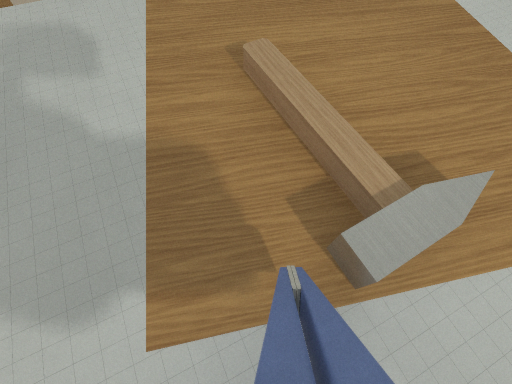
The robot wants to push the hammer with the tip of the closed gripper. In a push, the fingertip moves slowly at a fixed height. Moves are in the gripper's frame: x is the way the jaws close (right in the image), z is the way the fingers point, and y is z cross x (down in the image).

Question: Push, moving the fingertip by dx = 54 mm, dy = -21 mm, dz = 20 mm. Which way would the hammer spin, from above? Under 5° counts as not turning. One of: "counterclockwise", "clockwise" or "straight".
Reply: straight
